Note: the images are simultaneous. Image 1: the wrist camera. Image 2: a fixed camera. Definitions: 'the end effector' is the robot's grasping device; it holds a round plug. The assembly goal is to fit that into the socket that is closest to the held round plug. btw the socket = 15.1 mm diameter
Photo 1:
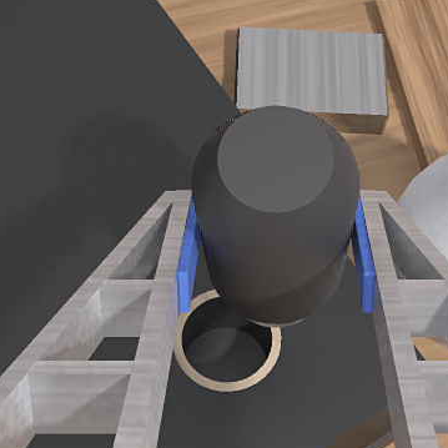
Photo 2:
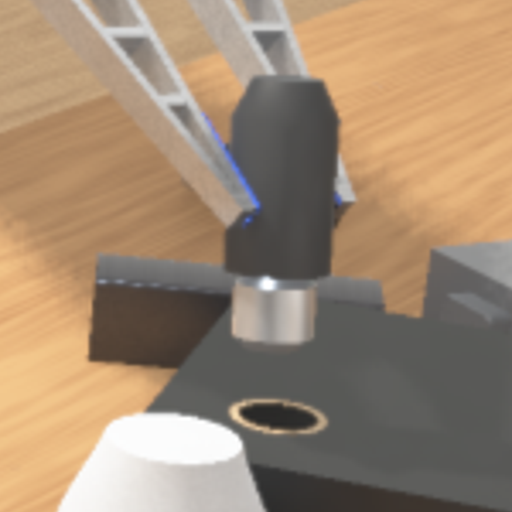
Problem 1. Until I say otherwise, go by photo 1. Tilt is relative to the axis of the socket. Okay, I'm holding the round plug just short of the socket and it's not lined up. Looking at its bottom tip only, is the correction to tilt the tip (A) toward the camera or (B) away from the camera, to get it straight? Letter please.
A
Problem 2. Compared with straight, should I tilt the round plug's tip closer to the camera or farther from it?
Closer to the camera.
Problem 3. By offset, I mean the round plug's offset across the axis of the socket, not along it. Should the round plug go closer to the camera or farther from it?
Closer
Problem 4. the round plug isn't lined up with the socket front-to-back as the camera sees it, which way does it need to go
forward, toward the camera
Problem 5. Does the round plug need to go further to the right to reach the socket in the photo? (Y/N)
N
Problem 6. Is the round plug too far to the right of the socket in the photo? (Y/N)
Y
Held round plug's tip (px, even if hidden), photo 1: (275, 283)
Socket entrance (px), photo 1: (227, 338)
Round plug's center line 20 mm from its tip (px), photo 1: (275, 242)
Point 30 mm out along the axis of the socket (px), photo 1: (232, 258)
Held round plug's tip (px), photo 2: (271, 347)
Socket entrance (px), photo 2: (278, 416)
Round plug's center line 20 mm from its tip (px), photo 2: (278, 238)
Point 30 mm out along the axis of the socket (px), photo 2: (297, 262)
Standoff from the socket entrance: 15.6 mm
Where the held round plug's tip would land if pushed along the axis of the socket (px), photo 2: (261, 428)
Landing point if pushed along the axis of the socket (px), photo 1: (269, 323)
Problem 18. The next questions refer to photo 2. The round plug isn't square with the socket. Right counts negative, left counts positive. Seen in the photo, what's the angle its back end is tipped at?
4°
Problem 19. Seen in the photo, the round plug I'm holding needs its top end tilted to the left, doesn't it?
No
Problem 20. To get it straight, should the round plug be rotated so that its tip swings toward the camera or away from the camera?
Away from the camera
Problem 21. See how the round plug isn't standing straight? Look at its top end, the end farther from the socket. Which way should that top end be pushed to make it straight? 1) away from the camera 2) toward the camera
2
